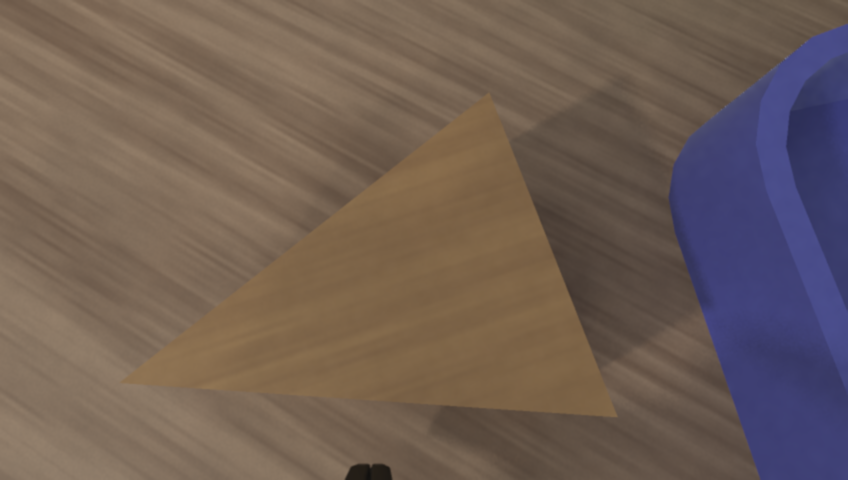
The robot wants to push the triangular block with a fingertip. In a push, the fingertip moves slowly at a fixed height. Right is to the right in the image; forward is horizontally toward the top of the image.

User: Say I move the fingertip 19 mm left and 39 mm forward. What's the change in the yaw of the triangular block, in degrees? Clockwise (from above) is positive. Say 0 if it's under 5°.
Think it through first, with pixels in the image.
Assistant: The push goes from (371, 473) to (295, 296).
In the image, it goes mostly up.
The center of mass is at (413, 297).
The push's line passes left of the center of mass.
Pushing up, left of the center of mass, turns it clockwise.
Answer: 30
